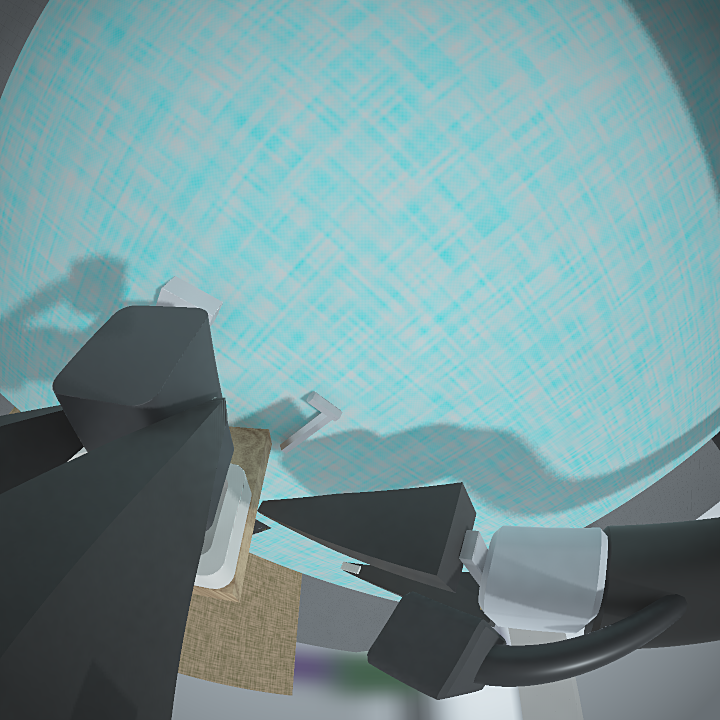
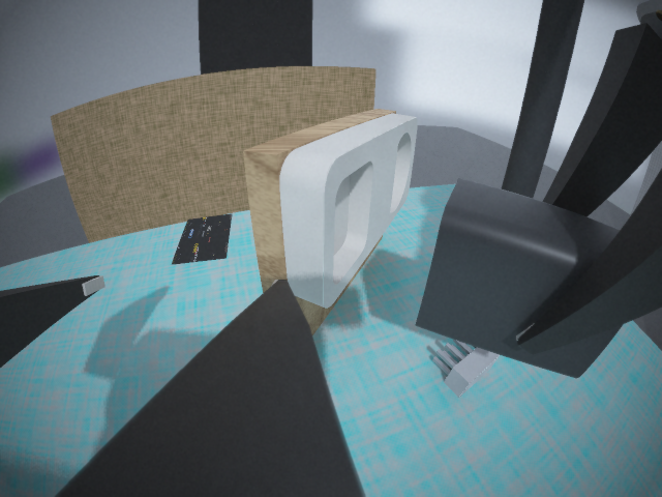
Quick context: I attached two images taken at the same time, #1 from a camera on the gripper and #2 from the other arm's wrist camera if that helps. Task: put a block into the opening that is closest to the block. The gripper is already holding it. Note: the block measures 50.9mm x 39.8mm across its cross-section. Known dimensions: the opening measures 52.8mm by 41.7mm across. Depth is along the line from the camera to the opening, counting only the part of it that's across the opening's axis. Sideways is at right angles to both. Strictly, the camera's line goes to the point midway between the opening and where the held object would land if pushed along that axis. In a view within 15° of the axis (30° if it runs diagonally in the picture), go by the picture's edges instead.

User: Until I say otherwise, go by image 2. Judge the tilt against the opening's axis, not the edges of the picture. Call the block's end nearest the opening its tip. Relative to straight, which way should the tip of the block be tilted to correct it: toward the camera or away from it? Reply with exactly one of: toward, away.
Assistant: toward
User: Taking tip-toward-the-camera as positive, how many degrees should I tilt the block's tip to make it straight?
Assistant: 3 degrees
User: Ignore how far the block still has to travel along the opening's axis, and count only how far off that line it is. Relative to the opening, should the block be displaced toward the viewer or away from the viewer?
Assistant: Away from the viewer
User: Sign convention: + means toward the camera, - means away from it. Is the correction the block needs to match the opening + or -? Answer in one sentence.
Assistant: The correction is -.
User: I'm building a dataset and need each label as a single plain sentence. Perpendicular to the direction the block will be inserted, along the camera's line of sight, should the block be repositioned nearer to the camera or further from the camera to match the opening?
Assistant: It should be repositioned further from the camera.
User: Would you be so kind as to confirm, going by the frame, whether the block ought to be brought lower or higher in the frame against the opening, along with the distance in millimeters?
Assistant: Higher, 2.0 mm
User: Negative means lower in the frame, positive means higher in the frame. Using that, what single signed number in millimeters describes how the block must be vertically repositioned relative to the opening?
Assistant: +2.0 mm
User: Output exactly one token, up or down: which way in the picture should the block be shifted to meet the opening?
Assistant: up
